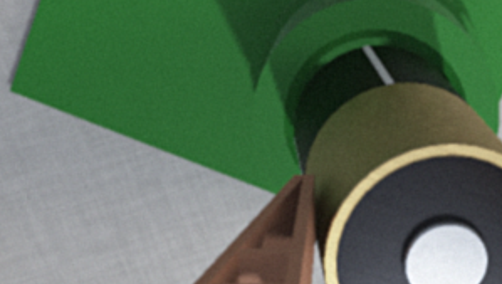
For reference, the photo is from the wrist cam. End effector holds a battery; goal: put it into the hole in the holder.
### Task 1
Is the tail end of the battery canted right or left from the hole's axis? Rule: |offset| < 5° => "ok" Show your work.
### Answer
Leading end at [376, 125]
50 mm back along its center line: [427, 226]
If it were straight, that would be at [385, 218]
The difference has a component of 41.6 px right
At about 6.83 px/mm, that's 41.6 / 6.83 = 6.1 mm
Its tail end leans asin(6.1 / 50) = 7° that way, so its leading end points left
Final answer: Right
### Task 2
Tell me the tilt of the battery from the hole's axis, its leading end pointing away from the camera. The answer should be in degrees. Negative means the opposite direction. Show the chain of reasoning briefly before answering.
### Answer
If it were straight, the battery would be seen about 16° from end-on
It's seen about 19° from end-on
Its tail end leans 19 - 16 = 3° away from the camera, so its leading end points towards the camera
Final answer: -3
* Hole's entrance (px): [376, 120]
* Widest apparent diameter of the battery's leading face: 165 px
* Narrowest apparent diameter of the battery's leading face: 155 px
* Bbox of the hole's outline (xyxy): [293, 39, 458, 198]
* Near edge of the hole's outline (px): [367, 39]
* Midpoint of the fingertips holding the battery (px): [428, 204]
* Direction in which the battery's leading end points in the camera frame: [-0.13, -0.26, 0.96]
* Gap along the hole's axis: 4.0 mm
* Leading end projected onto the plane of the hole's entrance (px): [375, 120]
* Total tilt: 7°
